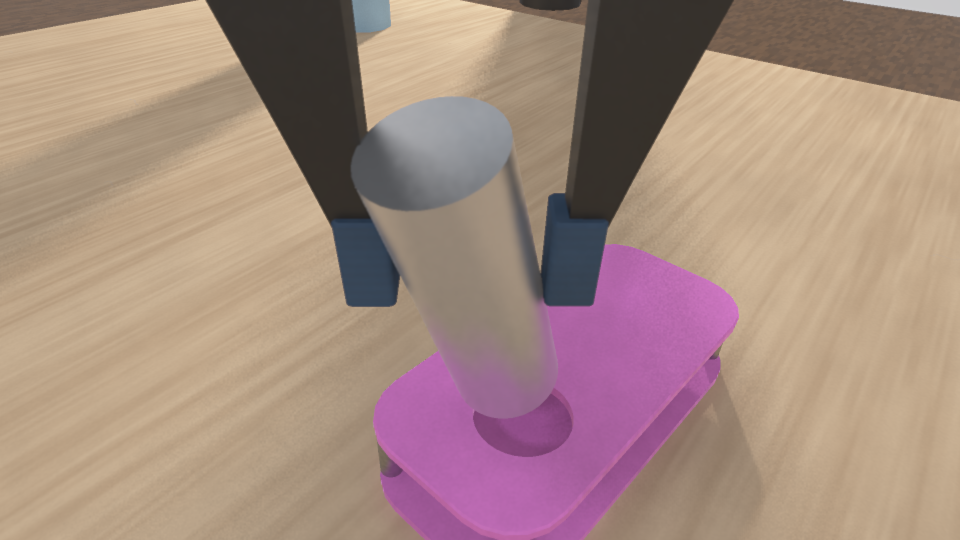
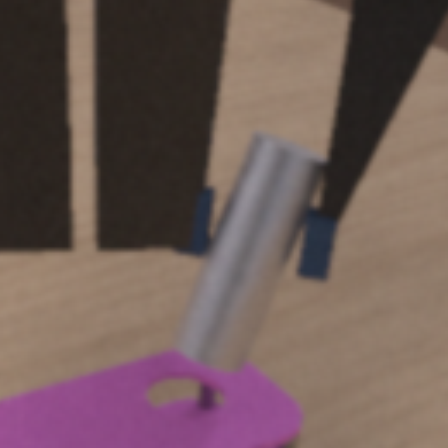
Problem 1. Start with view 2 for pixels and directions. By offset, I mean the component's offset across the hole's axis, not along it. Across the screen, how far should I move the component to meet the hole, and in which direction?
3.9 mm to the left
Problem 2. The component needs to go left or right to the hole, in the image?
Left
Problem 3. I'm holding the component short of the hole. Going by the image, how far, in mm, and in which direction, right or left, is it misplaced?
3.9 mm, right
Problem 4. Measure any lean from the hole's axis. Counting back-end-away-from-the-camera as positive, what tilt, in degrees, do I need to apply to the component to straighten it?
-15 degrees
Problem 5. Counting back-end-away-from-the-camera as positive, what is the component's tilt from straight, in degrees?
15 degrees
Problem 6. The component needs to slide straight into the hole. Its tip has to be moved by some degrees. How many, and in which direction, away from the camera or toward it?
15 degrees, away from the camera.
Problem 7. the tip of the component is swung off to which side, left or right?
left
